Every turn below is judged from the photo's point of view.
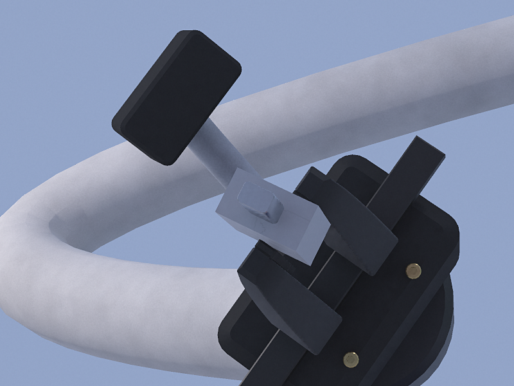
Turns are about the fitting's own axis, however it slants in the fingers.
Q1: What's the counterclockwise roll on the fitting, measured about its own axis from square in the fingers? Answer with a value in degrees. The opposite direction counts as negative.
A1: 9
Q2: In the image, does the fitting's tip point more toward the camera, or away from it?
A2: toward
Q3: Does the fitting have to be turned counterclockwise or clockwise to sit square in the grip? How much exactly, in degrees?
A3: 9 degrees clockwise
